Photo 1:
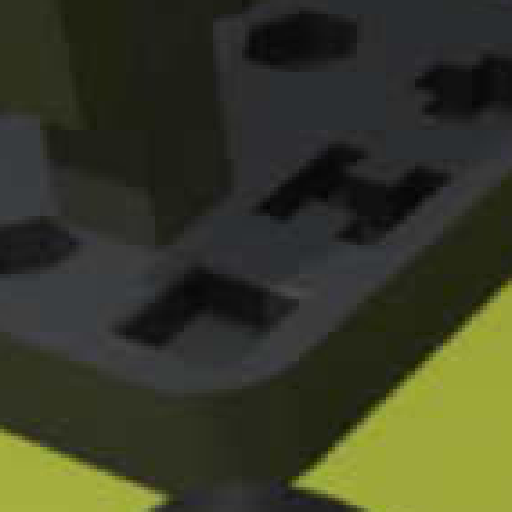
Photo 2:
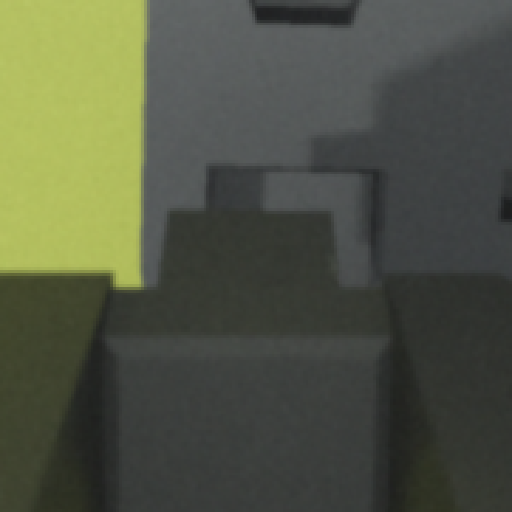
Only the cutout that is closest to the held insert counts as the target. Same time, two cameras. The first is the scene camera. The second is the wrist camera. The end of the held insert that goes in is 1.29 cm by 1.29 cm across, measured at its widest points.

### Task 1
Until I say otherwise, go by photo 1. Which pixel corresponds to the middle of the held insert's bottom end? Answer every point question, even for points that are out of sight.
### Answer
(146, 206)
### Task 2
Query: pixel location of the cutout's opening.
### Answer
(209, 312)
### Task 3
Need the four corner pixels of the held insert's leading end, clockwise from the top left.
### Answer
(58, 221), (136, 161), (234, 190), (158, 253)
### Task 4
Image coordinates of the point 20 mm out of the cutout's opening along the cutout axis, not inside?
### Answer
(186, 152)
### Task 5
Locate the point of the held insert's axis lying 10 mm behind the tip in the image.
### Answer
(134, 122)
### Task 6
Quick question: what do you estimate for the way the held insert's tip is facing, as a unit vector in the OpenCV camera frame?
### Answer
[0.09, 0.85, 0.52]
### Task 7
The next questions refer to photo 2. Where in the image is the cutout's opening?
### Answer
(293, 251)
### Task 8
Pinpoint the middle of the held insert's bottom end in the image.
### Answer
(249, 286)
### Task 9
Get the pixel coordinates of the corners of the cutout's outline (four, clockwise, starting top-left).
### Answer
(214, 172), (379, 176), (370, 328), (208, 325)
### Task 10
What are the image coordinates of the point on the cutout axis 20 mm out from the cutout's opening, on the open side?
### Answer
(298, 347)
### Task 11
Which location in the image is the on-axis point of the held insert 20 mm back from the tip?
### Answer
(247, 399)
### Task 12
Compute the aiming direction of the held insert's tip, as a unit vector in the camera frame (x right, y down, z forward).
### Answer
[-0.06, -0.24, 0.97]
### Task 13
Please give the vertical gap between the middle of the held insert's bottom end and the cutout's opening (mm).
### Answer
15
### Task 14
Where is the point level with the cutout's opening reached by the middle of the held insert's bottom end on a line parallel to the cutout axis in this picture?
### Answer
(249, 219)
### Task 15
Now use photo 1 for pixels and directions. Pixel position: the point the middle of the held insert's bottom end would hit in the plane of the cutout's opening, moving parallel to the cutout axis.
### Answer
(165, 324)
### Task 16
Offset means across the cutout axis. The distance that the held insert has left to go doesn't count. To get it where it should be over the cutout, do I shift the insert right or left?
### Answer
right
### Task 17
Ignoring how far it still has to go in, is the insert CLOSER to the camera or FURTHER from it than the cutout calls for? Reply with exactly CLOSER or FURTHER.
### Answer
CLOSER
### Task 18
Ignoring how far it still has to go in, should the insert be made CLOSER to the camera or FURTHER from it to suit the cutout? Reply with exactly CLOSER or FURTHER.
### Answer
FURTHER
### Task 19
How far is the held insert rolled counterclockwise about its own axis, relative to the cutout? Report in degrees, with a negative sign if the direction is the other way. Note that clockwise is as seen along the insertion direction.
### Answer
1
